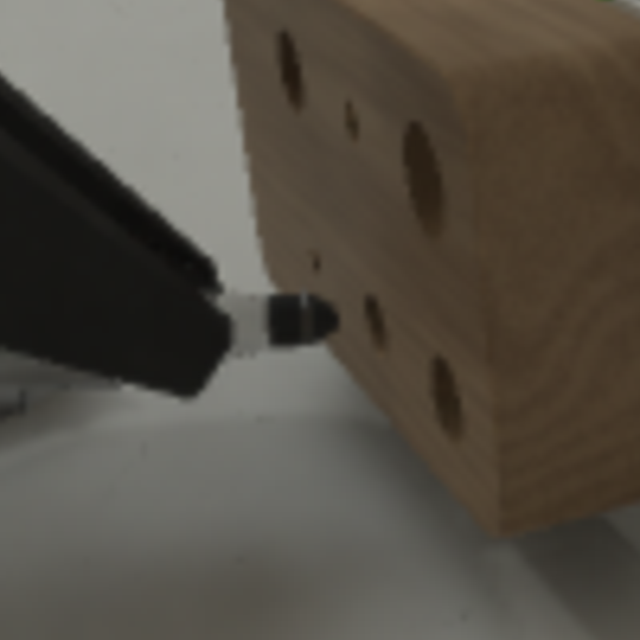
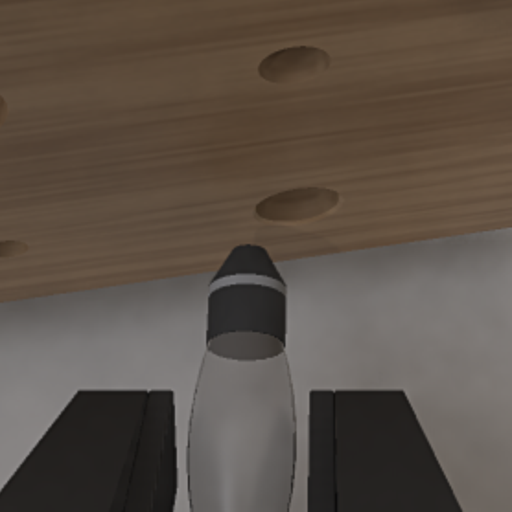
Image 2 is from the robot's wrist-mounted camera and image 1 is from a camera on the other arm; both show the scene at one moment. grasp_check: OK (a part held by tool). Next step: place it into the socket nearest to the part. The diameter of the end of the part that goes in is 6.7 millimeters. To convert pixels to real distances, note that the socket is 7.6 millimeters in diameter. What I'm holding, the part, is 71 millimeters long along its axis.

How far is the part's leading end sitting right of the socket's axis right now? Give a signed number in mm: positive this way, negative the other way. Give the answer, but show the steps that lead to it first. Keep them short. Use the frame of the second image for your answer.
Tip at [249, 252], socket at [298, 207]
Gap along the axis ≈ 3.6 mm
Pushed straight in, it lands at [244, 213]
Its miss has a component of 54.3 px left
Scale that way ≈ 11.25 px/mm
Offset = 54.3 / 11.25 = 4.8 mm
Answer: -4.8
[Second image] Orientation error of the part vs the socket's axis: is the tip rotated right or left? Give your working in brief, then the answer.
Tip at [249, 252]
20 mm back along its center line: [240, 487]
If it were straight, that would be at [281, 488]
The difference has a component of 39.4 px left
At about 12.8 px/mm, that's 39.4 / 12.8 = 3.1 mm
Its back end leans asin(3.1 / 20) = 9° that way, so its tip points right
Answer: right
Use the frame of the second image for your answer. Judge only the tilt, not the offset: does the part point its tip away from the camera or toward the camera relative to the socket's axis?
away
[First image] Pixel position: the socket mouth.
[376, 325]
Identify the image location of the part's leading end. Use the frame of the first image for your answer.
[336, 317]
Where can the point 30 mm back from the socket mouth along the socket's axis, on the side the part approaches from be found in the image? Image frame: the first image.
[138, 377]
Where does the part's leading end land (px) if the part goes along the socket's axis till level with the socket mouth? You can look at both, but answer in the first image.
[363, 311]
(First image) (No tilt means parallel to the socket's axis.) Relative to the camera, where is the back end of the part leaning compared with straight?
Away from the camera
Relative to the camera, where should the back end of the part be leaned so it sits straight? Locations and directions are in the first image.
Toward the camera
